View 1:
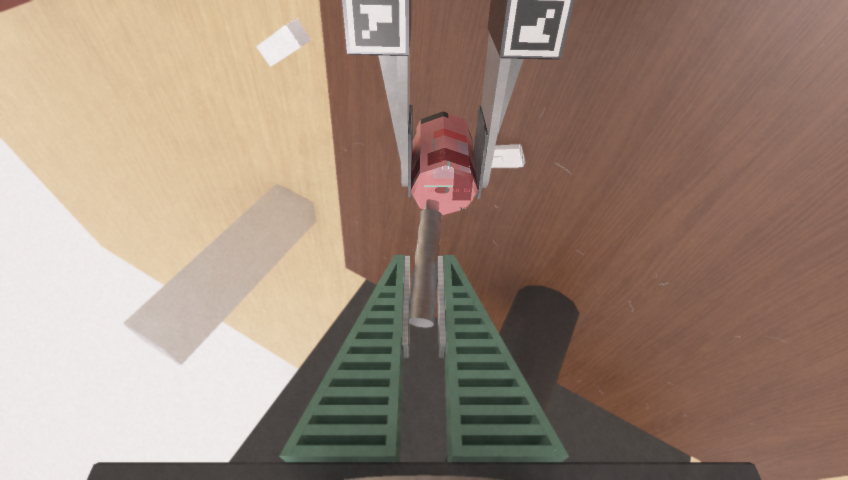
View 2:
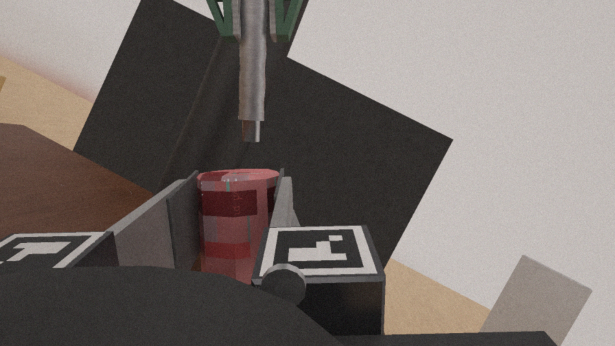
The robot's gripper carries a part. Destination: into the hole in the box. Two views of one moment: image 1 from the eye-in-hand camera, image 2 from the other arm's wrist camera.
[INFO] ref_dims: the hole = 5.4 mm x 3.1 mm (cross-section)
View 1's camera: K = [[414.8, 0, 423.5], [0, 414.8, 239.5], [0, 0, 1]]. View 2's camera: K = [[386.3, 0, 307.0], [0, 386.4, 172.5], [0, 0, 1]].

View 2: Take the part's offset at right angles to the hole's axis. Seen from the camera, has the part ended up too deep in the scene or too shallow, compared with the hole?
Too shallow

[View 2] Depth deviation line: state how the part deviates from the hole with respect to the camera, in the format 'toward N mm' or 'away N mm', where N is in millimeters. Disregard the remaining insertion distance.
toward 3.3 mm

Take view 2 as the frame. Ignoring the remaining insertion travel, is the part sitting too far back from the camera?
No.

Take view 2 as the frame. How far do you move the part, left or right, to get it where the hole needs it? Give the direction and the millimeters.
3.2 mm left

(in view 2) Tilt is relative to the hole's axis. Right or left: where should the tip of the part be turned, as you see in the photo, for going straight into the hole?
right

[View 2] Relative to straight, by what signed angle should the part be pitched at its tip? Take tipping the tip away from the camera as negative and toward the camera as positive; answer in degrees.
+6°

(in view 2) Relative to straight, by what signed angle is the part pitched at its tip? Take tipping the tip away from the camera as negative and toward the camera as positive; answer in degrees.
-6°

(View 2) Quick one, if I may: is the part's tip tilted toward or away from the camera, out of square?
Away
